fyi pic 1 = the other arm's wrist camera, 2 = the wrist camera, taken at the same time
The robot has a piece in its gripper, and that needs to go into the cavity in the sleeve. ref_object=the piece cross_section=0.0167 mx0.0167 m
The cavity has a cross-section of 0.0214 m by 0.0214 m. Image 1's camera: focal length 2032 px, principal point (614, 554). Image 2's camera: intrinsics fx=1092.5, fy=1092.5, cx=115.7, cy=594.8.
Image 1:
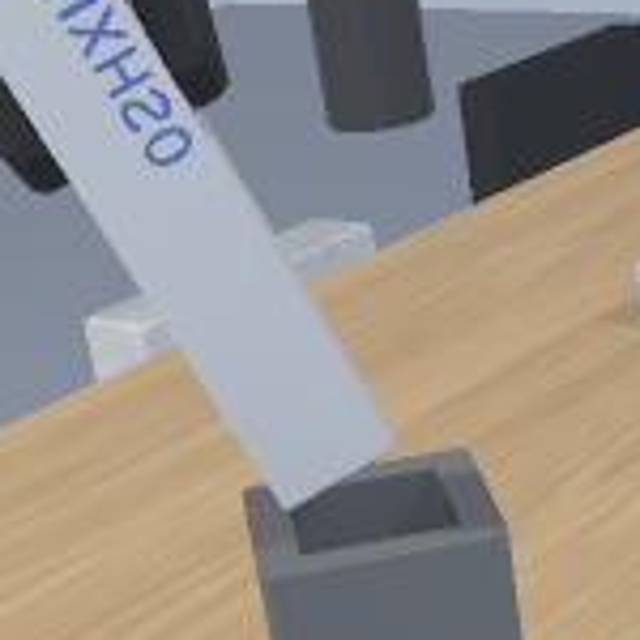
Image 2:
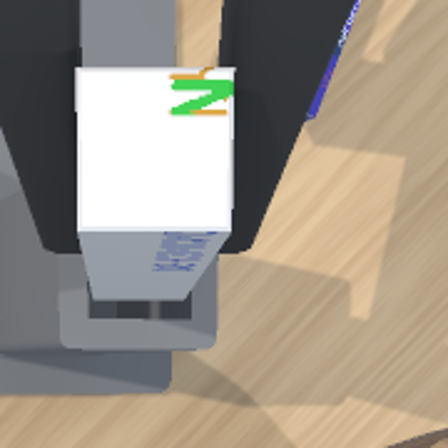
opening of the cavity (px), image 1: (370, 510)
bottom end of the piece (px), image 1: (335, 460)
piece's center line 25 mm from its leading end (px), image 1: (237, 305)
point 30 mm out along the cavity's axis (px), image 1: (336, 299)
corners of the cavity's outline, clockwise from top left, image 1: (284, 495), (434, 467), (461, 525), (300, 556)
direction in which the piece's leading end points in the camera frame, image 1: [0.44, 0.78, 0.44]
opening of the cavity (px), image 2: (140, 261)
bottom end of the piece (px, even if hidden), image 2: (138, 252)
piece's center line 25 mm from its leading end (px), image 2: (142, 232)
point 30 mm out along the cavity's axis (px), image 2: (209, 244)
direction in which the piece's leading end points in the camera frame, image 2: [0.00, -0.18, 0.98]
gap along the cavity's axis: 7.7 mm
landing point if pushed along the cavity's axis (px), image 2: (123, 256)
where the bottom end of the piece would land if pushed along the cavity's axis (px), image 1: (344, 512)

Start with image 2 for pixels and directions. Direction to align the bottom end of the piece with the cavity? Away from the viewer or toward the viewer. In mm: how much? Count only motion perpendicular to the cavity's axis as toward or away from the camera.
away, 3.2 mm

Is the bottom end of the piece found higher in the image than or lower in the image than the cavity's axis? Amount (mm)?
higher, 1.6 mm

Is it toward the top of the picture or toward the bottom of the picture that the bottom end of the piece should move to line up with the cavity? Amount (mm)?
down, 1.6 mm

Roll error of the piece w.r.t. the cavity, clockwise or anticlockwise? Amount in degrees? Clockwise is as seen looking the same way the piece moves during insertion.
0°

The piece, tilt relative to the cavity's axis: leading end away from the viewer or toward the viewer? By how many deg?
away, 20°
